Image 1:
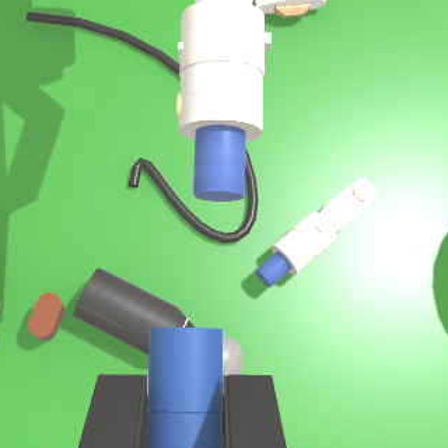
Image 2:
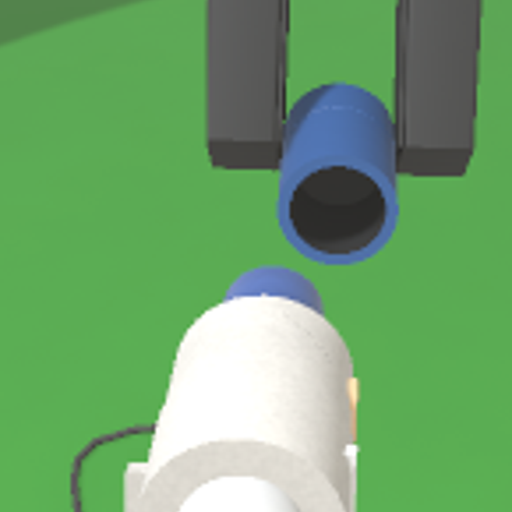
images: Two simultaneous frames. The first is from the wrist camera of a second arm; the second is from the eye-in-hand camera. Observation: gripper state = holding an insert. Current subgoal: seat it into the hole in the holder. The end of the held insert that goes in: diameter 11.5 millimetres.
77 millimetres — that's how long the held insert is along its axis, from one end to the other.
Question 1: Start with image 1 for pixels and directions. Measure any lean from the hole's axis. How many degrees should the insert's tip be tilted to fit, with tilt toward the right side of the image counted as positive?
2°
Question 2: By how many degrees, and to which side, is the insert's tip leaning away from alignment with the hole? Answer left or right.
2 degrees, left
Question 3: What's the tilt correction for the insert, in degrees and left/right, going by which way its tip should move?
2° right
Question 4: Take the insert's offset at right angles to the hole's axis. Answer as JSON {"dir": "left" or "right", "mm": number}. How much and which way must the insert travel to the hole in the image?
{"dir": "left", "mm": 7}
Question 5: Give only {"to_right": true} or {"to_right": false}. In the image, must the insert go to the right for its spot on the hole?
{"to_right": false}
